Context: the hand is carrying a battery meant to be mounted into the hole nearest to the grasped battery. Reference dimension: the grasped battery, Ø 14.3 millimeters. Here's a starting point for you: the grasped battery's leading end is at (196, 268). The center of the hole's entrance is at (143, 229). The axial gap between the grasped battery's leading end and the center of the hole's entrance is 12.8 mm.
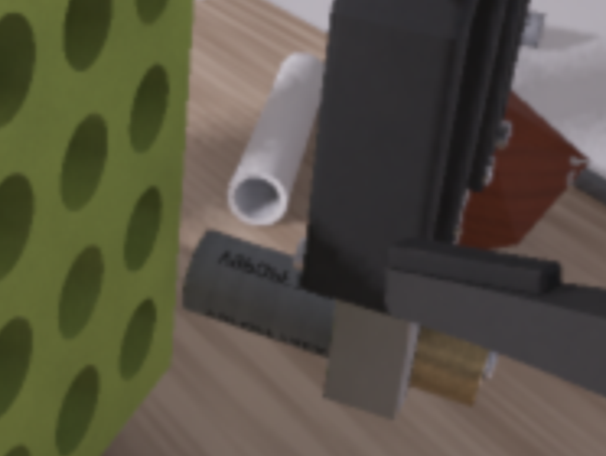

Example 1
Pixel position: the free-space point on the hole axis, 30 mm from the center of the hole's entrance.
(304, 272)
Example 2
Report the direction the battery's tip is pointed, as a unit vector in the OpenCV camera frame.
[-0.93, -0.28, 0.24]
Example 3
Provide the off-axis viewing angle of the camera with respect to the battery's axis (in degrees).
77 deg
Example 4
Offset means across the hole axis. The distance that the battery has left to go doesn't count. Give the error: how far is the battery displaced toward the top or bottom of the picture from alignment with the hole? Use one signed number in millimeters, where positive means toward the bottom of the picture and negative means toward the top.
+4.1 mm
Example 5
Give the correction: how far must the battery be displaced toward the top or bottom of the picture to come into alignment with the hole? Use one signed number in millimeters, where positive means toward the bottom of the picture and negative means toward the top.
-4.1 mm
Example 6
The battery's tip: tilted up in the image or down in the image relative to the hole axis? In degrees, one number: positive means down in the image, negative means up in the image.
-3
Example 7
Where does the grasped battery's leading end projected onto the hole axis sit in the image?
(210, 247)
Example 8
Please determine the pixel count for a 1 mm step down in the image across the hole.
5.7
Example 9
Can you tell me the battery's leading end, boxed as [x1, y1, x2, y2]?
[180, 228, 211, 308]
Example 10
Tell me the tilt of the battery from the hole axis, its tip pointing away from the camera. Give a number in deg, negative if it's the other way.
-5
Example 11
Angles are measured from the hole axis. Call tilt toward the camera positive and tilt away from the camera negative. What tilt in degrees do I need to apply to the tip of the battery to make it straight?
-5°
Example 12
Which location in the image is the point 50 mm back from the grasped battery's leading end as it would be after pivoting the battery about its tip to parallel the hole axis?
(489, 348)
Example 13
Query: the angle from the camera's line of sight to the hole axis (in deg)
69 deg
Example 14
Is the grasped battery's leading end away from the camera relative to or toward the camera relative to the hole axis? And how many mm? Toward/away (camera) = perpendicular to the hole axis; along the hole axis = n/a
toward, 4.7 mm
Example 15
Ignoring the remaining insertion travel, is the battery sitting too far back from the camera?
No.
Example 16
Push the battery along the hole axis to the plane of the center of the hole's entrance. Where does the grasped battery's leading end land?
(128, 249)
